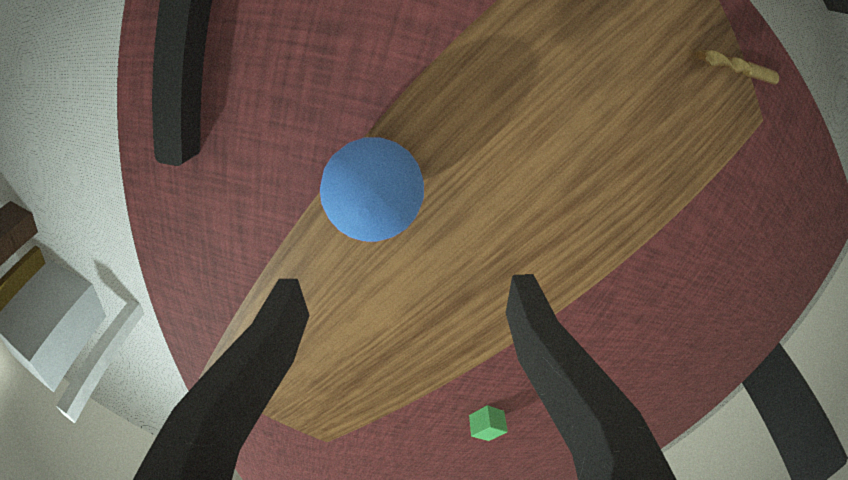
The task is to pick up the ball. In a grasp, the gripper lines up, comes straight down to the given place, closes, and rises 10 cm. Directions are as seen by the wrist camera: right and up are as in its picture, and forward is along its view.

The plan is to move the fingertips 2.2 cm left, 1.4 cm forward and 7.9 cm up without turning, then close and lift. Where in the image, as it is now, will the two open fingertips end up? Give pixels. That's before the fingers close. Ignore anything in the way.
[278, 138] and [454, 126]

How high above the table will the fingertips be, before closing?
3.8 cm

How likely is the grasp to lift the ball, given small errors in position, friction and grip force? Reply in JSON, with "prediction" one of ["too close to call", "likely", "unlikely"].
{"prediction": "unlikely"}

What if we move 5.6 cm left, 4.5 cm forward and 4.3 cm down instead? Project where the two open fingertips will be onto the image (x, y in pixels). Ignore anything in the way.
[254, 347] and [391, 355]

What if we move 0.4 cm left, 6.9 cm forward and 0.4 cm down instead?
[336, 285] and [475, 283]

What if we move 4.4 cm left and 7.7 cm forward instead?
[285, 276] and [412, 276]

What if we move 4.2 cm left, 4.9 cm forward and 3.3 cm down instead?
[273, 333] and [415, 337]

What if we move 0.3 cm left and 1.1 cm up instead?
[298, 274] and [503, 271]

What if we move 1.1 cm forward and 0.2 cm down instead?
[312, 299] and [502, 296]

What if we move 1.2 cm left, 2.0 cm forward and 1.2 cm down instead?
[297, 313] and [473, 312]

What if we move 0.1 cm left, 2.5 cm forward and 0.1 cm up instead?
[318, 288] and [493, 285]
